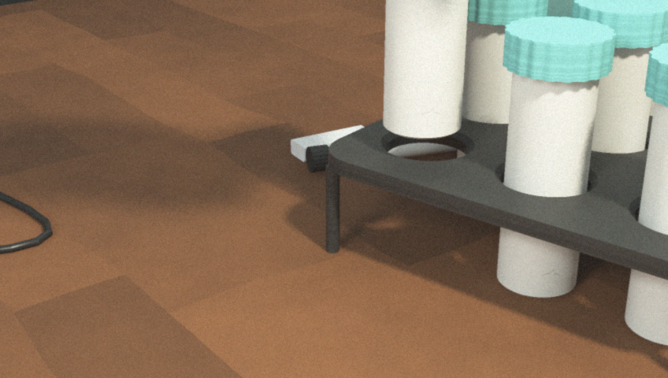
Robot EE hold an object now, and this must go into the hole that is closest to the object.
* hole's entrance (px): [427, 143]
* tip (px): [421, 126]
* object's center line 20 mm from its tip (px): [424, 70]
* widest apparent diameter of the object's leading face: 70 px
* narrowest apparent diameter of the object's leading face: 24 px
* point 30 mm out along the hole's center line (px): [430, 60]
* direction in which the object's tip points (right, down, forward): [0.00, 0.91, 0.41]
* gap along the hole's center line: 9 mm
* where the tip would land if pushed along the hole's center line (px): [420, 150]
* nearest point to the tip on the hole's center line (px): [428, 119]
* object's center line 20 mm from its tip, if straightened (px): [424, 70]

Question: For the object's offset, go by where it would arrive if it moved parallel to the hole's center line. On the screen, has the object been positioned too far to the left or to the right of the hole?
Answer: It has been positioned too far to the left.

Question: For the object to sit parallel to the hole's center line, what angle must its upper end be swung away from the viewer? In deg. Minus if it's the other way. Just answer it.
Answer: 0

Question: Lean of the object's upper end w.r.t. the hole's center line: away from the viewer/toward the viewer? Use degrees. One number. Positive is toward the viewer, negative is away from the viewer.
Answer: 0

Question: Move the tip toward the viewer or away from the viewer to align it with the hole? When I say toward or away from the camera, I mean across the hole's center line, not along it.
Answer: away

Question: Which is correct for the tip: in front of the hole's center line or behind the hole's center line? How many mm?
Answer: in front, 7 mm
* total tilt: 0°
